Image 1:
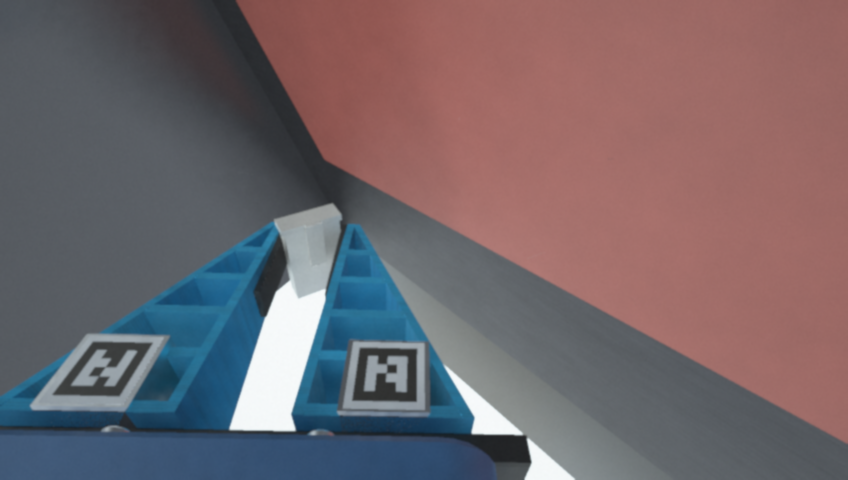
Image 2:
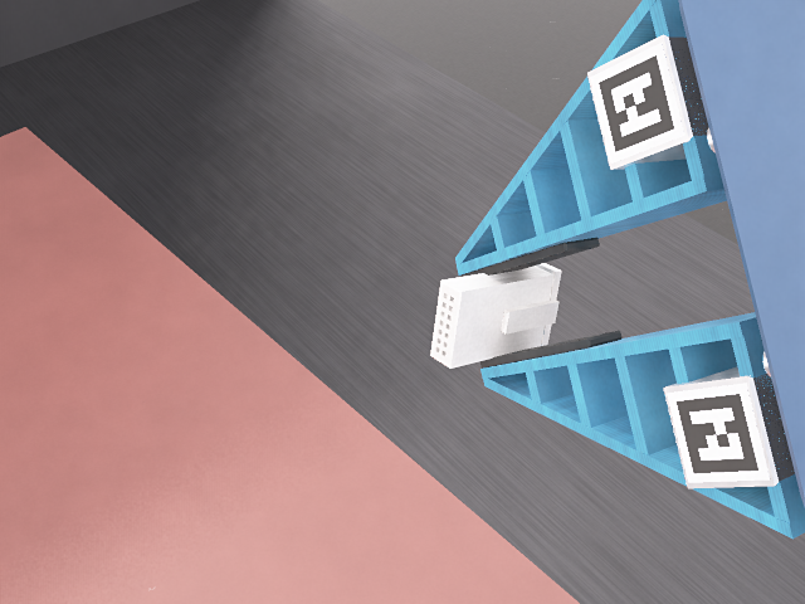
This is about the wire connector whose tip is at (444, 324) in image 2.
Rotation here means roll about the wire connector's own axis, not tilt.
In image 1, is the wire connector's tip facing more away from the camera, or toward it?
away
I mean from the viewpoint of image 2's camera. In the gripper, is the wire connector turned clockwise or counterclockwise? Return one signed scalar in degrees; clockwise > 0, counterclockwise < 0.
32
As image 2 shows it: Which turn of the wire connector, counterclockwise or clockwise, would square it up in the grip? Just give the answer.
counterclockwise
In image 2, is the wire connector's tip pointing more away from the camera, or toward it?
toward
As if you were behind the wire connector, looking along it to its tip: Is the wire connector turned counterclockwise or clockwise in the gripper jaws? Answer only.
counterclockwise
